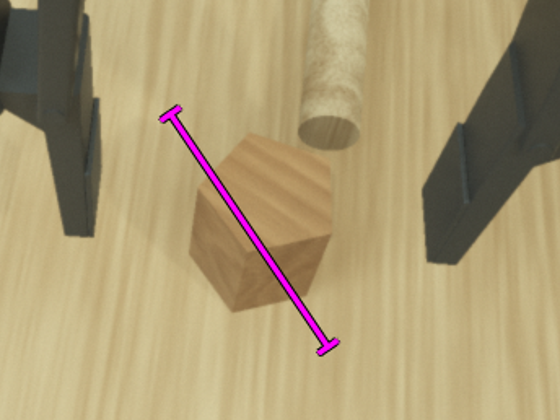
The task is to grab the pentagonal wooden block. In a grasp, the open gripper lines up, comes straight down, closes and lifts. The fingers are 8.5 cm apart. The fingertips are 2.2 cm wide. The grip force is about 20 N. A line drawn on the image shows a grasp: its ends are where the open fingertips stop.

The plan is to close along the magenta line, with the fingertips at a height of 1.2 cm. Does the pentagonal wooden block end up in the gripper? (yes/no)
yes
